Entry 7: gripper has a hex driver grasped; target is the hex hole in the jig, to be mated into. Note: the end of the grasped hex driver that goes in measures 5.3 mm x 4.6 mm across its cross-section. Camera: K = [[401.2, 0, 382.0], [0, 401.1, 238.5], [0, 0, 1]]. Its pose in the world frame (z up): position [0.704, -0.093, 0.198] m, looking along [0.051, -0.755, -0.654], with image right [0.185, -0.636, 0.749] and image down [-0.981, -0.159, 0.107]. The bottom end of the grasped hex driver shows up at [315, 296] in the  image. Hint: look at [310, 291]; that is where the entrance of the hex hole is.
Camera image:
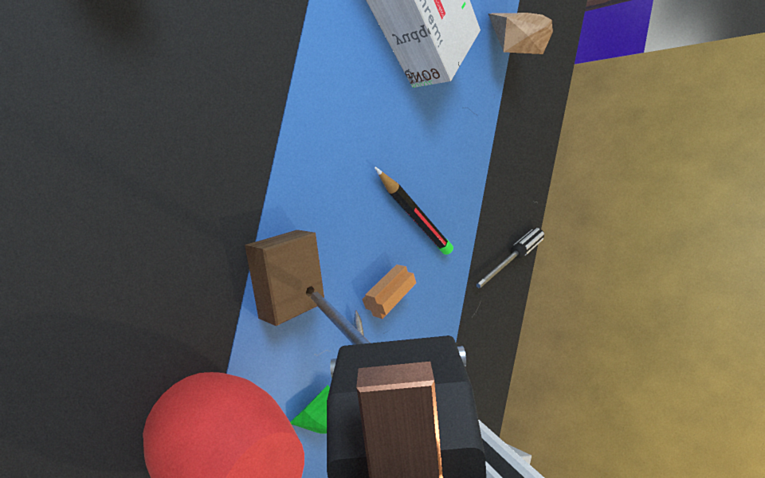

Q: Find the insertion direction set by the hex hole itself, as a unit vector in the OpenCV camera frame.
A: [-0.75, -0.11, 0.65]

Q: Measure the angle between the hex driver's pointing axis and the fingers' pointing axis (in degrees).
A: 27.7 deg

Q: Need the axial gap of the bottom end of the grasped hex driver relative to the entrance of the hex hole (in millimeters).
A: 6.7 mm

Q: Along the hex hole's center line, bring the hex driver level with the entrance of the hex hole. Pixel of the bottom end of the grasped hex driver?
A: [307, 293]

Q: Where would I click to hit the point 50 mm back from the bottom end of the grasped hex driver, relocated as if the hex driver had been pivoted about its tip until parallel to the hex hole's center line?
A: [389, 319]

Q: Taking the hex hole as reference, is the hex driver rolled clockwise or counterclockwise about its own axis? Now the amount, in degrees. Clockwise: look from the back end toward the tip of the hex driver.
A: Can't tell exactly from this view: probably between 13.0 deg clockwise and 18.0 deg counterclockwise. A closer look or another angle would help.

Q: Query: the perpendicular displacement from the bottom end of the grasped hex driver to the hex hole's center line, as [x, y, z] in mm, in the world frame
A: [1.2, -1.9, 0.0]

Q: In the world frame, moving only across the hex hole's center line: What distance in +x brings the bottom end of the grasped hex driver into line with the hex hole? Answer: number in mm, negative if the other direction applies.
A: 1.2

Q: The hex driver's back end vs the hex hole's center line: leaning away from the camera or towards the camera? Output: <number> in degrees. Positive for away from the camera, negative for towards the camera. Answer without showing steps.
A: -17.3

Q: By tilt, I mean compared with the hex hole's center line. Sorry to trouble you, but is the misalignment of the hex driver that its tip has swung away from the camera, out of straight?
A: Yes

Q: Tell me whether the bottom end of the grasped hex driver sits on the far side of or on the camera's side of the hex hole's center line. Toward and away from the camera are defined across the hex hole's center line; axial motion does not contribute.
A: camera's side

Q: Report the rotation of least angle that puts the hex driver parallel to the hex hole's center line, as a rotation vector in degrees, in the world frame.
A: [19, 9, 0]

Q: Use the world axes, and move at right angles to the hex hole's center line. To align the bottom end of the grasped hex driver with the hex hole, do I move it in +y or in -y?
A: -y

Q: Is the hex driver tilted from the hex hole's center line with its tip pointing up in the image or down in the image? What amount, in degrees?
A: up, 12.2 deg

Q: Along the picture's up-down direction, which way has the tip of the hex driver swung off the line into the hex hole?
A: Upward

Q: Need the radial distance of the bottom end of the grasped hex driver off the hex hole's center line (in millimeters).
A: 2.2 mm
